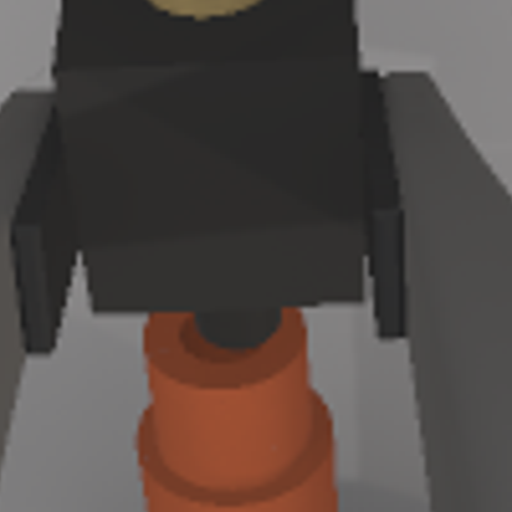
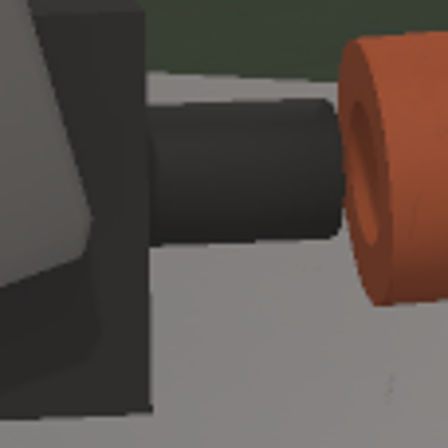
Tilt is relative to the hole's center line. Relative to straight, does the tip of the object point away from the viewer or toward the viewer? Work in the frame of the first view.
away
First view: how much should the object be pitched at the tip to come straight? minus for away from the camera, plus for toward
+3°
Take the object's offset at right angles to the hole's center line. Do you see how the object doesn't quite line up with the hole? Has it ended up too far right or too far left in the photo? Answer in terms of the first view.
It's ended up too far right.
